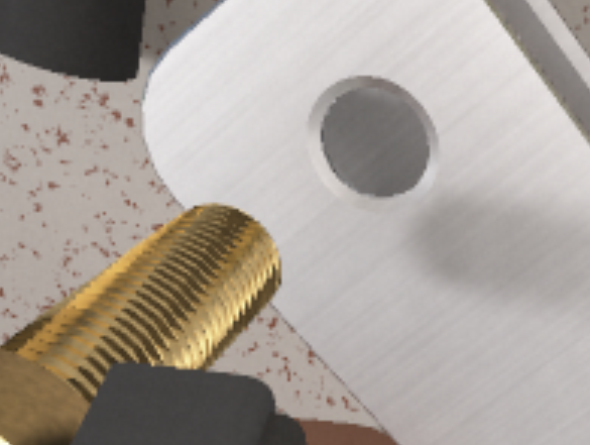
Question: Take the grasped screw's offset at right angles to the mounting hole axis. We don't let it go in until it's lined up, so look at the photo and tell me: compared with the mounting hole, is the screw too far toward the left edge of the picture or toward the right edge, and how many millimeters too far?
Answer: Toward the left edge, 10 mm

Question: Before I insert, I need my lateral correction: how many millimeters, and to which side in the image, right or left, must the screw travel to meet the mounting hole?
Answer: 10 mm, right

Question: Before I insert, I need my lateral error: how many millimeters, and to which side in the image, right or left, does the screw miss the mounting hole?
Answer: 10 mm, left

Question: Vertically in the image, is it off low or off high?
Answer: Low
